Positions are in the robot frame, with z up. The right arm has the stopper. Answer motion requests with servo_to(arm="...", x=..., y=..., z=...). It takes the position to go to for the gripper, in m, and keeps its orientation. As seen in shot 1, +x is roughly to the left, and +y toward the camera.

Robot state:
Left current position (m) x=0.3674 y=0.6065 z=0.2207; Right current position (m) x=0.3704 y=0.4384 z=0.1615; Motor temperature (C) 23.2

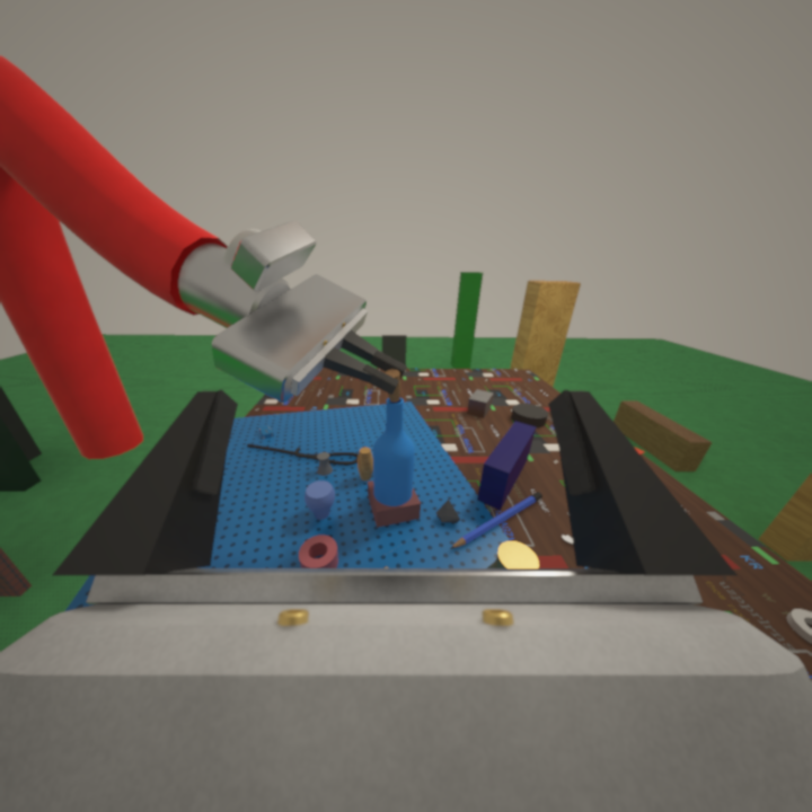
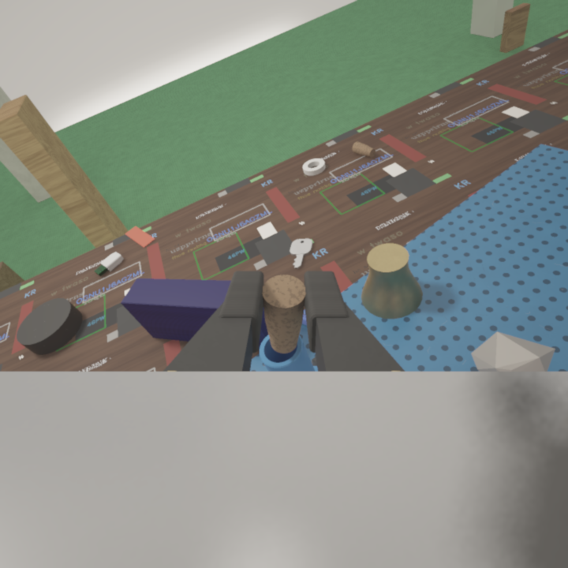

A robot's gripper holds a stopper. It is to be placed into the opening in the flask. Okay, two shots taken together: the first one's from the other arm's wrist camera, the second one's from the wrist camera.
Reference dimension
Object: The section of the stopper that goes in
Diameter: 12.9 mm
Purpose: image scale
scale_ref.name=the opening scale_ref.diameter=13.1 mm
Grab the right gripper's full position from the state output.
x=0.3704 y=0.4384 z=0.1615

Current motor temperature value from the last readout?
23.2 C
